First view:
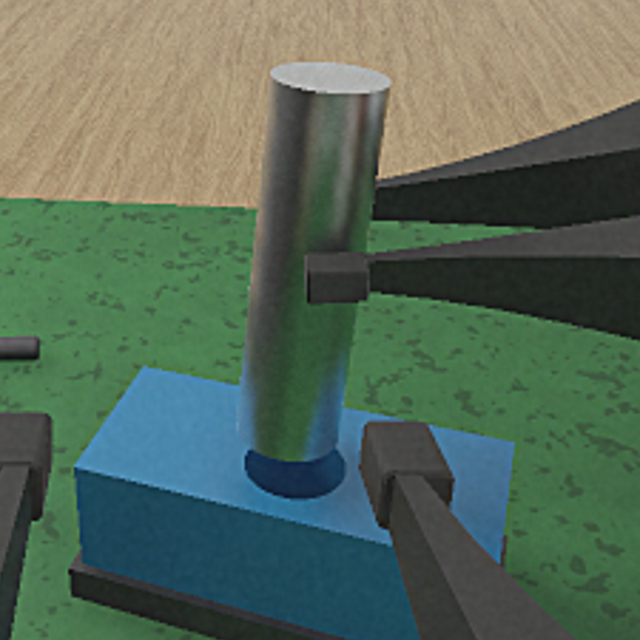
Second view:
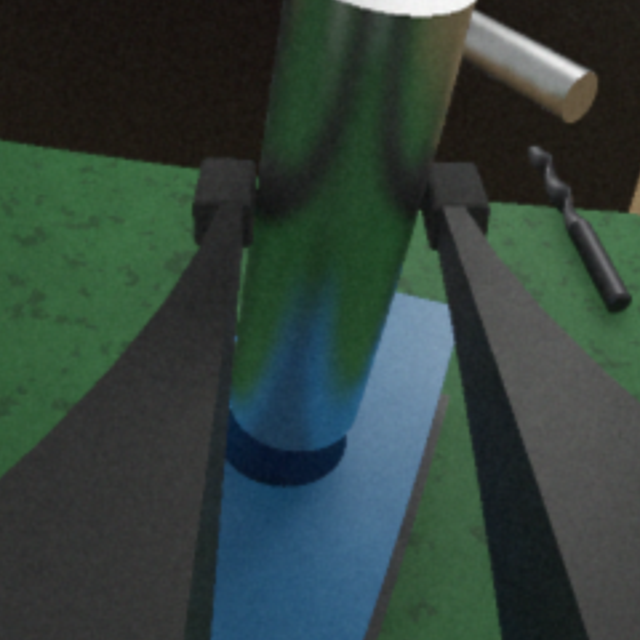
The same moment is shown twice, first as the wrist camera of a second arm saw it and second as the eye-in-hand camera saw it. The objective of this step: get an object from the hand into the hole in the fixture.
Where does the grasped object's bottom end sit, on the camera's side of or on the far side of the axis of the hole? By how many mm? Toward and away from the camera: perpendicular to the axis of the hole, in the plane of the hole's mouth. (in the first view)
1.4 mm to the far side

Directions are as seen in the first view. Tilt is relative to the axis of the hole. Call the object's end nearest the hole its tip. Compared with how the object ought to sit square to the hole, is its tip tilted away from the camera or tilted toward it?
Toward it

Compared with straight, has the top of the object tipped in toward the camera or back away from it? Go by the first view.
It has tipped 3.9 degrees back away from the camera.

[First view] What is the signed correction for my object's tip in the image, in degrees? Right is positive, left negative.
3.5°

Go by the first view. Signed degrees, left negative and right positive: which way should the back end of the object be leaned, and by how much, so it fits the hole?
-3.5°
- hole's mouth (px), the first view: [294, 464]
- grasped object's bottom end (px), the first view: [287, 430]
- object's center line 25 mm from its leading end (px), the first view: [296, 354]
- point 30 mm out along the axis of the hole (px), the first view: [299, 378]
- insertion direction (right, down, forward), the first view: [0.03, 0.88, 0.48]
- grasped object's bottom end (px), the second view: [293, 398]
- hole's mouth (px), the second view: [282, 436]
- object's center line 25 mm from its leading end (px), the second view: [310, 324]
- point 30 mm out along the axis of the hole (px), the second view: [292, 346]
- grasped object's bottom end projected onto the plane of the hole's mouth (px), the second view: [290, 428]
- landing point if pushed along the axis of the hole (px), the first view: [285, 460]

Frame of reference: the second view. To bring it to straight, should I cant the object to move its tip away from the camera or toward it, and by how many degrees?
Tip toward the camera, 3.6°

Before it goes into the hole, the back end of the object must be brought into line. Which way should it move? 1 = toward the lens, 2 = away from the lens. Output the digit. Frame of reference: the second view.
2
